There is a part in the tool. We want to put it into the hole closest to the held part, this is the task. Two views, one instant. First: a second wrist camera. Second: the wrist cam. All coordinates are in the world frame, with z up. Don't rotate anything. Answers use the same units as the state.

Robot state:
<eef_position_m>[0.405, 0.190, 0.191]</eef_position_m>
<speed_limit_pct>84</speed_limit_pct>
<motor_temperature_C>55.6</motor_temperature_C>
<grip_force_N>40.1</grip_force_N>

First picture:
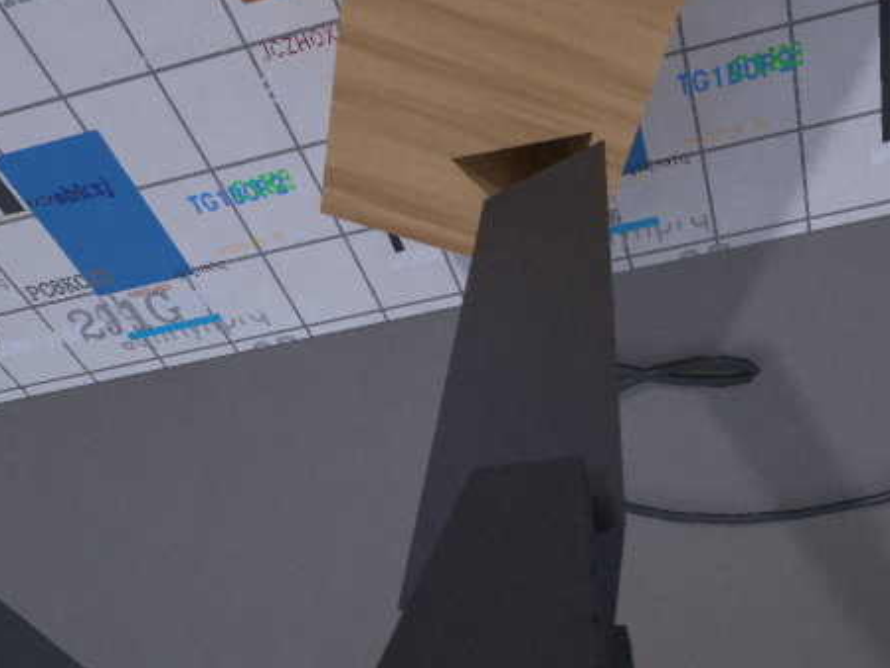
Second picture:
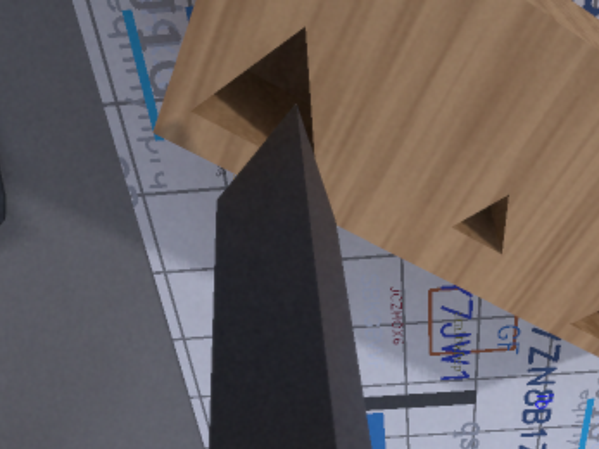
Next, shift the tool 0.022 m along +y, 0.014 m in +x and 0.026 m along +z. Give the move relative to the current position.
[0.014, 0.022, 0.026]
